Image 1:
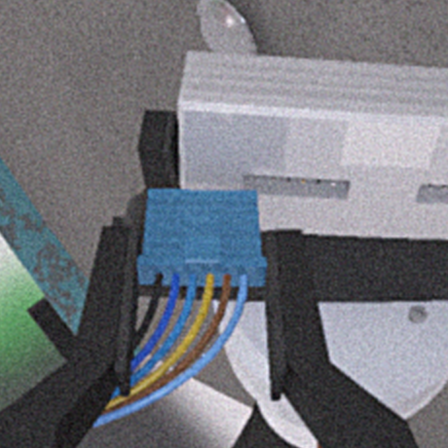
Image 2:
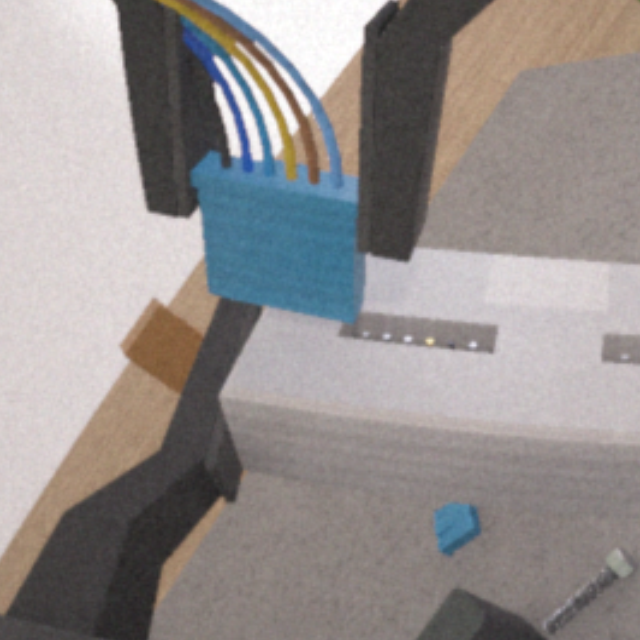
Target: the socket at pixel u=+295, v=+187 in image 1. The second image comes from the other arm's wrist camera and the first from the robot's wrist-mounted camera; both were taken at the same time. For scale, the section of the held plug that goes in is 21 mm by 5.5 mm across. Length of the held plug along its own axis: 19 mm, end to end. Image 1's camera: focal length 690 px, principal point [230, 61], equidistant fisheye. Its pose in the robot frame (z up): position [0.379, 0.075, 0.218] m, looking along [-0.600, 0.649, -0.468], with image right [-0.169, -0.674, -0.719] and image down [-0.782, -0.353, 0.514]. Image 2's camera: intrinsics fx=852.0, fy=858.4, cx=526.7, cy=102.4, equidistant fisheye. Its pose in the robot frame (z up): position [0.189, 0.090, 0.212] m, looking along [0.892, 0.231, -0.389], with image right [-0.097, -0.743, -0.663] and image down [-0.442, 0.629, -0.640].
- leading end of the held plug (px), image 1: [202, 198]
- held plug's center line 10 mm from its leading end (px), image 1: [202, 237]
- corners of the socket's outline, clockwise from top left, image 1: [242, 174], [351, 180], [346, 199], [241, 193]
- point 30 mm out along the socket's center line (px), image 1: [294, 317]
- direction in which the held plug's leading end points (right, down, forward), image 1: [-0.02, -0.58, 0.81]
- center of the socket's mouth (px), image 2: [418, 331]
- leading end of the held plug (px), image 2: [286, 298]
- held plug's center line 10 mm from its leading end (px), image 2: [283, 237]
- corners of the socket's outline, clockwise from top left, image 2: [348, 309], [499, 324], [493, 353], [336, 336]
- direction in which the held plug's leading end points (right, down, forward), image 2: [-0.11, 0.91, 0.40]
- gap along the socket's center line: 3.8 mm
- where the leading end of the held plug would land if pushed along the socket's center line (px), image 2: [289, 320]
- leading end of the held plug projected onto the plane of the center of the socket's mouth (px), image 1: [204, 183]

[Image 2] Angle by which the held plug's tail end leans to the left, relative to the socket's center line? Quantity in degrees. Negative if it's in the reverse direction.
-6
